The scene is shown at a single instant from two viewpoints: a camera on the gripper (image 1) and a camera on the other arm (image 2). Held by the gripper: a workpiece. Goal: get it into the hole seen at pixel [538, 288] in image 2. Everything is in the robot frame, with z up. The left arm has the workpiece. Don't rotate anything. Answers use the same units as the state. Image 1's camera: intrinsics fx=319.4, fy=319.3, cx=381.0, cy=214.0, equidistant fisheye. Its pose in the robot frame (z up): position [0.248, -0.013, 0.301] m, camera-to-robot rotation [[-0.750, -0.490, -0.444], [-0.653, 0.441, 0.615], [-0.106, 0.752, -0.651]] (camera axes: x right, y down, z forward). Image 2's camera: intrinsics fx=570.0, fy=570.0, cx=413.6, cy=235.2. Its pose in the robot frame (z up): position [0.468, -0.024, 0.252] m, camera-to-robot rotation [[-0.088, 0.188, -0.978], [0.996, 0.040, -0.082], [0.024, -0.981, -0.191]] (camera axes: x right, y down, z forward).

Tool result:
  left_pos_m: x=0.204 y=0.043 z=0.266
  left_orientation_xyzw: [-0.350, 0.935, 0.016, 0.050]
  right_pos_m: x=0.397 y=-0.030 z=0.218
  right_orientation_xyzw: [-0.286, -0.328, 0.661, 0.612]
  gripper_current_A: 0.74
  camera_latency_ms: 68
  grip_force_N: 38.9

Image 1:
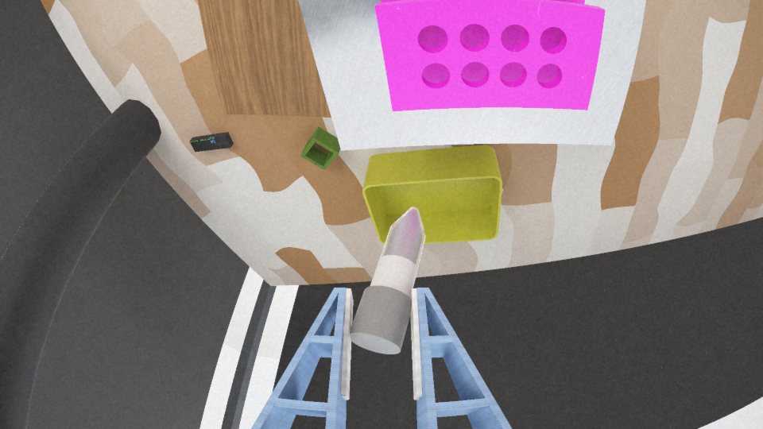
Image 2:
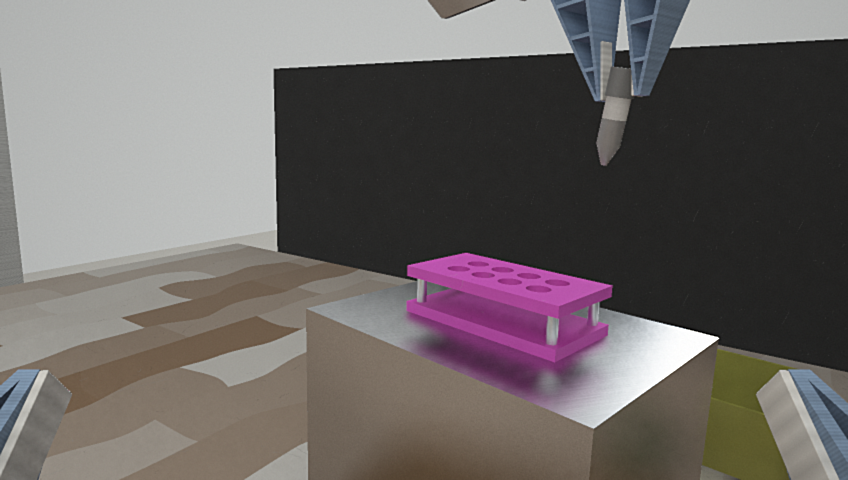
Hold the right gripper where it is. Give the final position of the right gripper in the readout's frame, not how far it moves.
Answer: x=0.397 y=-0.030 z=0.218
